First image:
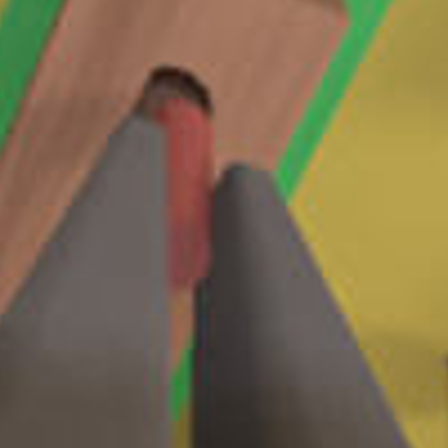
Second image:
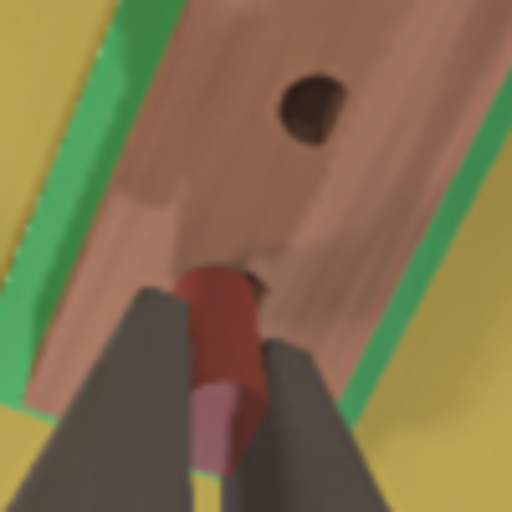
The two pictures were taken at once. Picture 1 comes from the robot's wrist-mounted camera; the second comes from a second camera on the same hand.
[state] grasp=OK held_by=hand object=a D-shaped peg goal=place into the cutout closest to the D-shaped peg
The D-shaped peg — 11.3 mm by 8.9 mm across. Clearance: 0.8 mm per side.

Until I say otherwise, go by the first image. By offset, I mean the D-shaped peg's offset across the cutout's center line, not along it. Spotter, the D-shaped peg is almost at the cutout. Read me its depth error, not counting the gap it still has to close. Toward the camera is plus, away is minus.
-2.3 mm
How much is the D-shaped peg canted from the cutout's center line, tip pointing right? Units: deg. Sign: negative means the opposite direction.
2
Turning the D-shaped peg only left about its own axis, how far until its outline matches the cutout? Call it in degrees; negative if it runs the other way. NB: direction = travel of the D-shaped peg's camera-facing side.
3
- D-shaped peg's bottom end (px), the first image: [173, 135]
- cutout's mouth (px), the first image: [165, 109]
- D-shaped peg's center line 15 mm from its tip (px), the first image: [169, 193]
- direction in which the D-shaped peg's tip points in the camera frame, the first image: [0.03, -0.40, 0.92]
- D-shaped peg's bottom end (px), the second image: [213, 307]
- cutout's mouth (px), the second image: [222, 310]
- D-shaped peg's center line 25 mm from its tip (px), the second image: [221, 413]
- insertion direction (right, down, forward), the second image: [0.00, -0.36, 0.93]
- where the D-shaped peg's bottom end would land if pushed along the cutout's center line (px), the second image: [213, 294]
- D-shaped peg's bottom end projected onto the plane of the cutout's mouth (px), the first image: [173, 123]
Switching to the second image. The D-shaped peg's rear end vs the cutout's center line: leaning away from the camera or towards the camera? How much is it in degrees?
towards, 1°
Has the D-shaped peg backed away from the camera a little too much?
No
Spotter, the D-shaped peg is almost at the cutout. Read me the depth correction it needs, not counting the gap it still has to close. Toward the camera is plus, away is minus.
-2.3 mm
